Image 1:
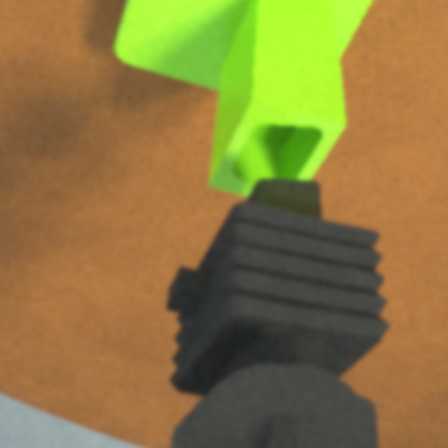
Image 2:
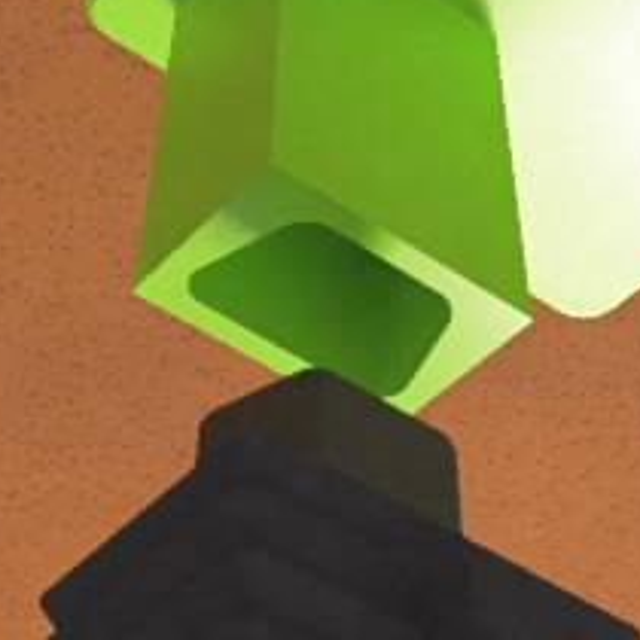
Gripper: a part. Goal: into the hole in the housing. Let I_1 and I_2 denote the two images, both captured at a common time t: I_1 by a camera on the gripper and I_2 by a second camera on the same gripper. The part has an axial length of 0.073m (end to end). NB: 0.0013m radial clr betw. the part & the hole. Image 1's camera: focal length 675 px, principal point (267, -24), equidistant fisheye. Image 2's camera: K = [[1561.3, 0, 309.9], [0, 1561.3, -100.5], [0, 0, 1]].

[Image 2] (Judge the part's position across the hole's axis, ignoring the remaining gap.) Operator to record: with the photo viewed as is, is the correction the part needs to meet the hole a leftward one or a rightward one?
Leftward
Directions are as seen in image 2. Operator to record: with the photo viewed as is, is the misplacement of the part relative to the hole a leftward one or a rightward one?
Rightward
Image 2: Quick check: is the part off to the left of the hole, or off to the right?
It's off to the right.
